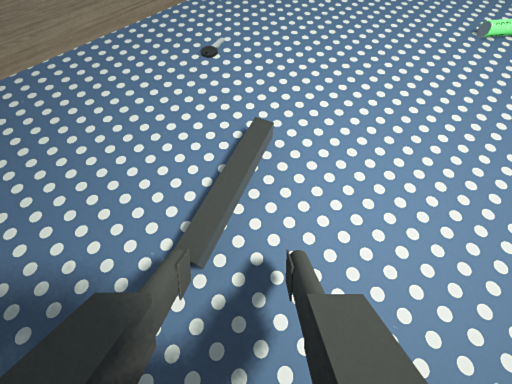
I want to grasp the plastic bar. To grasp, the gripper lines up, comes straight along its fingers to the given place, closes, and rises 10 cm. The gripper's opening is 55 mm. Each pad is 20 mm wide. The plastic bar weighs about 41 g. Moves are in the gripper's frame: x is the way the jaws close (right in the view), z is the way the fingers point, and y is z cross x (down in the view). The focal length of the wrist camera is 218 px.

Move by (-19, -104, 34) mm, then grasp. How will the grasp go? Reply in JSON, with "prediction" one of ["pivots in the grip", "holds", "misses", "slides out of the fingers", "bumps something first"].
{"prediction": "misses"}
